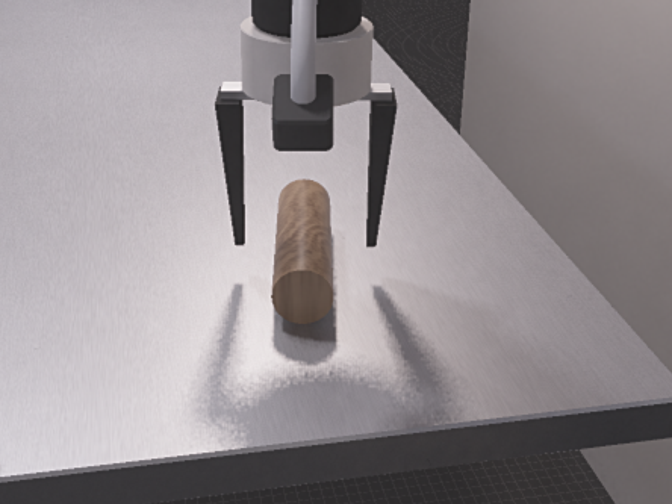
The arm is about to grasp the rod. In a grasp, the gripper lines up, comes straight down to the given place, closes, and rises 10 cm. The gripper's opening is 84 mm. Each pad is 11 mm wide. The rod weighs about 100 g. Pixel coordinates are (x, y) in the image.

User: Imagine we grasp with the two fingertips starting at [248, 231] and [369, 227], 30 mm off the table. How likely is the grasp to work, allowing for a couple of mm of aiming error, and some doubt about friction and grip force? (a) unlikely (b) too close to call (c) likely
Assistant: b
